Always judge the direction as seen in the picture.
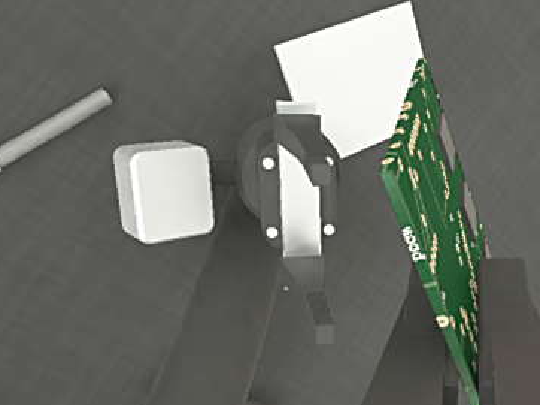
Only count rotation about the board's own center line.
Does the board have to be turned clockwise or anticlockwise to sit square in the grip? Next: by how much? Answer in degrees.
Clockwise, 17.4°

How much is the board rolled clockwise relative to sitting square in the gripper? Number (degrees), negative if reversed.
-17.4
